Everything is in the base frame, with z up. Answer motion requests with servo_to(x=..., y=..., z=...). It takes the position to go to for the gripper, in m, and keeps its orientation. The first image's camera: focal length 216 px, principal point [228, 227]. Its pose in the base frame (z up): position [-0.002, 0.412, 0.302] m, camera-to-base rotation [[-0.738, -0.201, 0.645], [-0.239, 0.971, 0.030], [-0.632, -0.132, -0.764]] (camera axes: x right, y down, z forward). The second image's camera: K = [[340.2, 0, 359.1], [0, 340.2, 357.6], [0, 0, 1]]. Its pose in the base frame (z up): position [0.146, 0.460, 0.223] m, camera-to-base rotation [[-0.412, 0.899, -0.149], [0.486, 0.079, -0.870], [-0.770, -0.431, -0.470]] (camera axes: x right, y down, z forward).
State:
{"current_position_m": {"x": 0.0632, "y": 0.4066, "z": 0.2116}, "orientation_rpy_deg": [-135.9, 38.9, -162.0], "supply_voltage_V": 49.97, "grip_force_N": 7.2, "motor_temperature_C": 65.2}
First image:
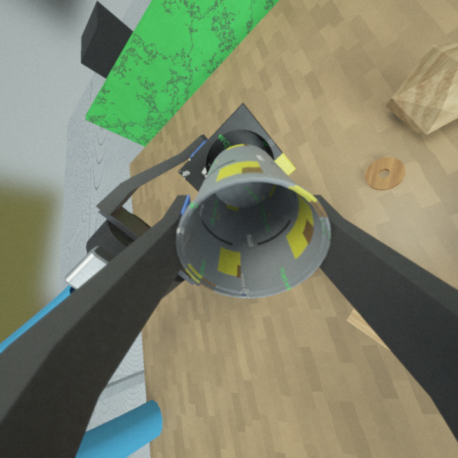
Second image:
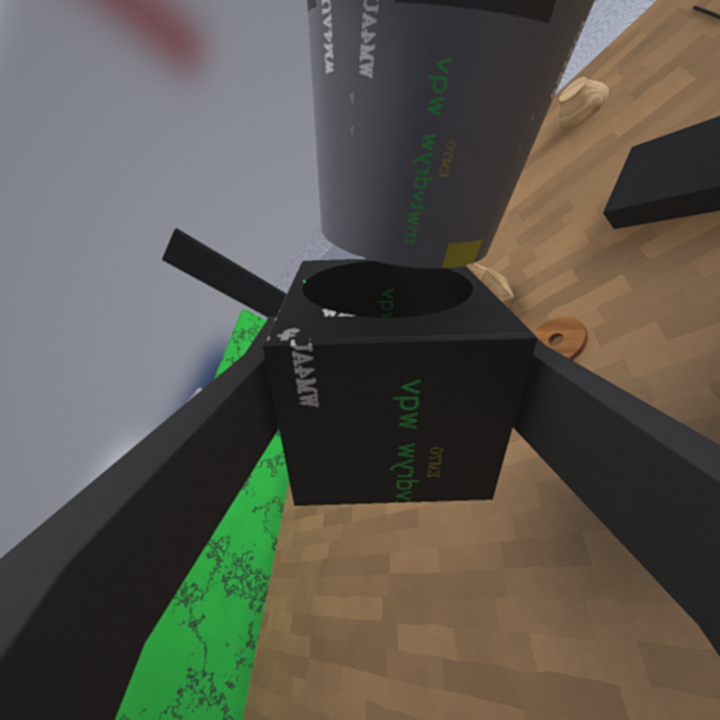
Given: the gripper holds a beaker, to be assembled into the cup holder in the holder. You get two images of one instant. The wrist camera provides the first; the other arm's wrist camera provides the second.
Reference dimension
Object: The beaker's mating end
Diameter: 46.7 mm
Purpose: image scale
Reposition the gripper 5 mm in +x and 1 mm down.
servo_to(x=0.0682, y=0.4066, z=0.2106)
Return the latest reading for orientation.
[-135.9, 38.9, -162.0]
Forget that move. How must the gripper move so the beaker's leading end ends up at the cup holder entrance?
servo_to(x=0.0739, y=0.3962, z=0.2048)
